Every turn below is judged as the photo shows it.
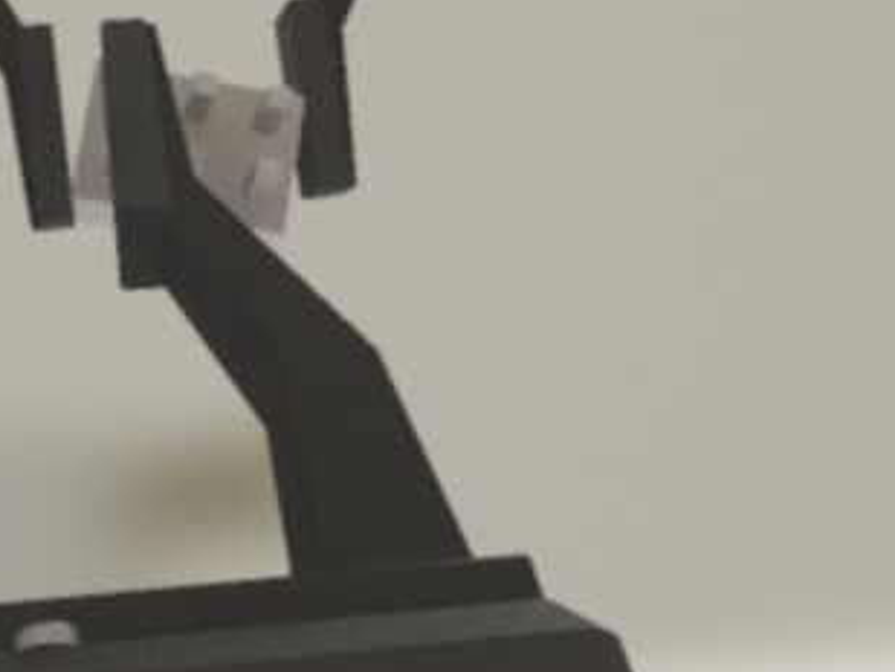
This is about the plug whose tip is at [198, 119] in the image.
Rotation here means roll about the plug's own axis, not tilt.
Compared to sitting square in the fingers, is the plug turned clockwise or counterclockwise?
Clockwise
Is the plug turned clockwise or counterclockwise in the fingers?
Clockwise
